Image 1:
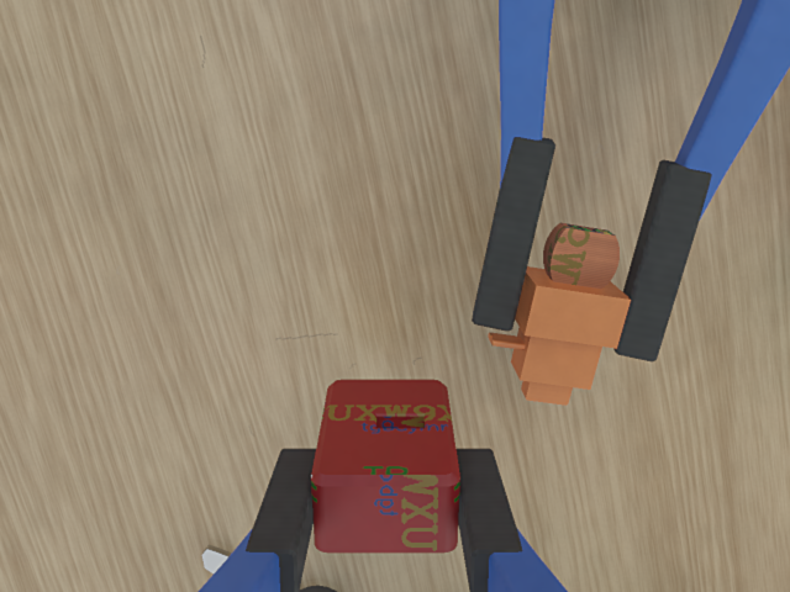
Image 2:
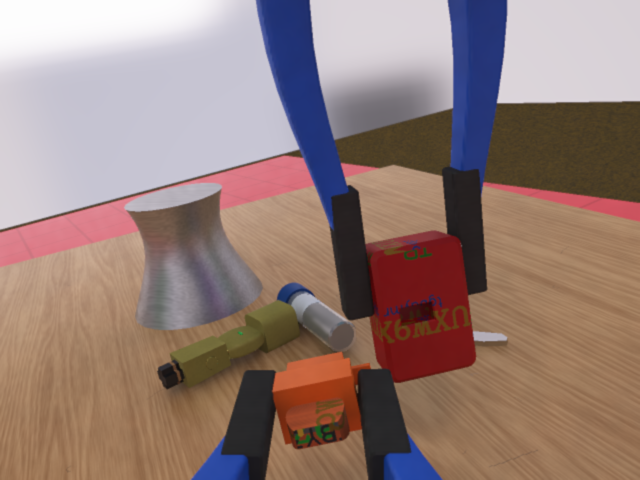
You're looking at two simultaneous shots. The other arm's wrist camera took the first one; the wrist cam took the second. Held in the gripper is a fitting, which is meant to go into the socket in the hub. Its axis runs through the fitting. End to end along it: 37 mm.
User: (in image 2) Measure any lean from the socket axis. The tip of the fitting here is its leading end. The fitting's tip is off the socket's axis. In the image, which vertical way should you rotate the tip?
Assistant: Down
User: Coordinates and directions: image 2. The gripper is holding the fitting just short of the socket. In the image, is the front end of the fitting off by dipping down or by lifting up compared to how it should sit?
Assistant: up
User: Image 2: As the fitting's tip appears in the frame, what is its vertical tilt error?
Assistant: Tip tilted up
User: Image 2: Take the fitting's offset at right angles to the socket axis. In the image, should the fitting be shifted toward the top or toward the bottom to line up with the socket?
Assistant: Toward the top
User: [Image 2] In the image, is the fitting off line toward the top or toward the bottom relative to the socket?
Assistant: Toward the bottom
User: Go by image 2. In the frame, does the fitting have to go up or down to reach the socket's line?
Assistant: It has to go up in the frame.
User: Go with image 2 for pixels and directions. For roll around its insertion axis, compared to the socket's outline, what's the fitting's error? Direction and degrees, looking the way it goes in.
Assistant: Counterclockwise 3°
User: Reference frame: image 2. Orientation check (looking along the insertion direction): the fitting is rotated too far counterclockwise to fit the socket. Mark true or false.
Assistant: True
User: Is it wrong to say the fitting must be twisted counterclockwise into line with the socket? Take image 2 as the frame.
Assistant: Yes
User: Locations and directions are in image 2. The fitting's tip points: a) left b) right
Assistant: b
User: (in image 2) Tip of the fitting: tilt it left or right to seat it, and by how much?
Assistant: Left by 9°
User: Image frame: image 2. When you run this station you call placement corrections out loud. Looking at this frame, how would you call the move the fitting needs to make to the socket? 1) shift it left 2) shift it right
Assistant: 2
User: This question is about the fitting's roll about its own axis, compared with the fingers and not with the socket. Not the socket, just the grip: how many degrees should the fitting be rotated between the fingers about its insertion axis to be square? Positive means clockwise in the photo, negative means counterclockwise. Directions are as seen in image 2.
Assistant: 12°
